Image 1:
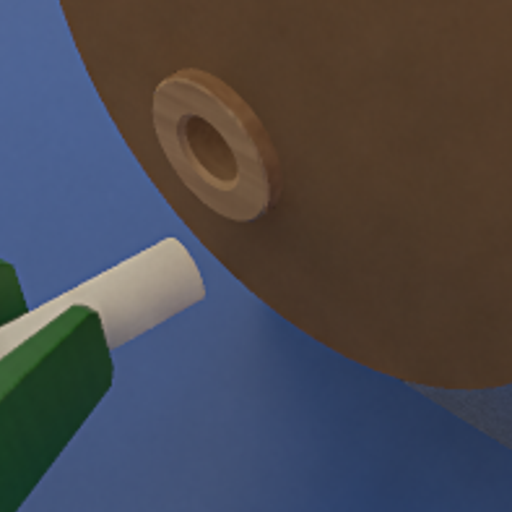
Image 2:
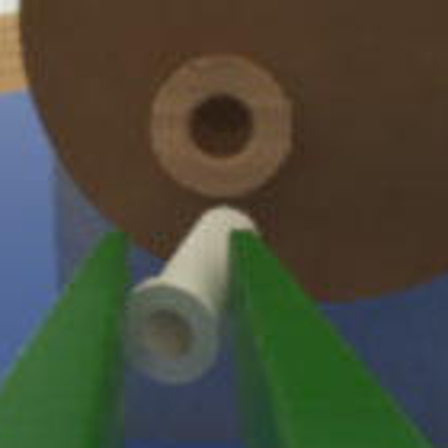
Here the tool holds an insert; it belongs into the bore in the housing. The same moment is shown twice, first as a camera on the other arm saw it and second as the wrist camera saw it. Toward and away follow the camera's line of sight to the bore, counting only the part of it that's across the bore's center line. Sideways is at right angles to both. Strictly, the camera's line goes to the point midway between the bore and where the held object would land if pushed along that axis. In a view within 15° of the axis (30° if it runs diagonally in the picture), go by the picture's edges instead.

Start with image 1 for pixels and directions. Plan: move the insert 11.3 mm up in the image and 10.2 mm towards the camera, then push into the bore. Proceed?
No. Swing the insert's back end 8° down in the image and 9° towards the camera, pivoting on its tip. Then make that move, and slide it straight in.
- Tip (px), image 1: (185, 268)
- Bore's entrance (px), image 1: (207, 152)
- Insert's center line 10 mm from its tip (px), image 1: (124, 302)
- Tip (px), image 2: (227, 238)
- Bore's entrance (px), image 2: (221, 129)
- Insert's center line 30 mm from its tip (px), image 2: (171, 328)
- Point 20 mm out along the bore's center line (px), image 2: (215, 168)
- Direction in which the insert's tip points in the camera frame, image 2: [0.29, -0.20, 0.94]
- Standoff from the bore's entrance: 8.2 mm
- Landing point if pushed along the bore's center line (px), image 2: (228, 219)
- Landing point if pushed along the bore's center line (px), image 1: (227, 236)
